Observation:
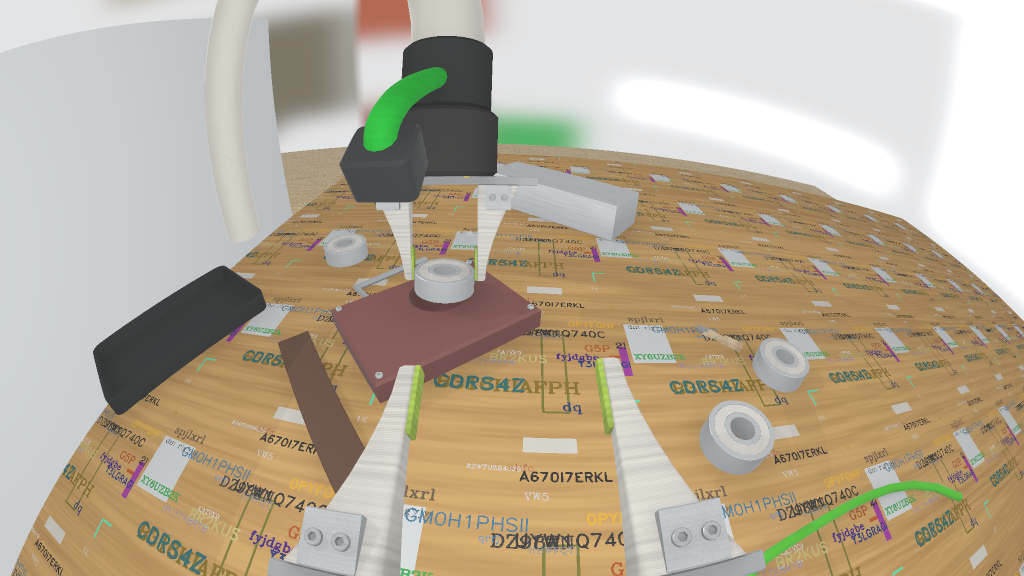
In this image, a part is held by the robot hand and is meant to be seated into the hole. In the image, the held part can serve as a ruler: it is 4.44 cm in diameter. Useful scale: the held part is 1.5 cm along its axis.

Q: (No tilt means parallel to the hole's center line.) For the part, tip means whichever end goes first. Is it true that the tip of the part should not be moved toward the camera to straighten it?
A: Yes
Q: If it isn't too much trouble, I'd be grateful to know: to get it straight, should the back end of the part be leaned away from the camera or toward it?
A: Toward
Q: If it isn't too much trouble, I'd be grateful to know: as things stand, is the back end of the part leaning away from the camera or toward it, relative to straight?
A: Away
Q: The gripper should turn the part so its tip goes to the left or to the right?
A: So the tip goes to the right.
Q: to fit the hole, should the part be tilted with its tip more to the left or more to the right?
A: right
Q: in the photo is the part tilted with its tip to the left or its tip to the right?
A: left
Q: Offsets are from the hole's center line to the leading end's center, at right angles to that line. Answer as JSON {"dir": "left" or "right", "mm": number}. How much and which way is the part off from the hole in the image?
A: {"dir": "right", "mm": 5.0}
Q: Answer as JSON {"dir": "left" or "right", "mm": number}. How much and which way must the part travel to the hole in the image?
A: {"dir": "left", "mm": 5.0}
